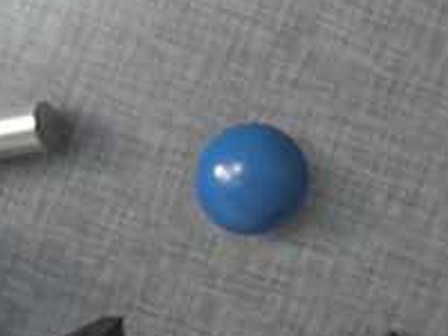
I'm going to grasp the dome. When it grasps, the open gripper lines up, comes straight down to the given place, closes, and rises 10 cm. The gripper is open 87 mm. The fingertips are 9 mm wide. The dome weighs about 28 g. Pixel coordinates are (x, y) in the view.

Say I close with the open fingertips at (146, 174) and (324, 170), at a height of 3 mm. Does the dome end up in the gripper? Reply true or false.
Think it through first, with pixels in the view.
Way in: clear.
The fingers overlap it by 25 mm from their tips.
Width at the pads: 55 mm
Once gripped, the pads press on it about 5° from head-on.
Weight: about 28 g
Center of mass: (248, 183), 4 mm horizontally from the middle of where it's gripped
The pads can hold that.
Answer: true
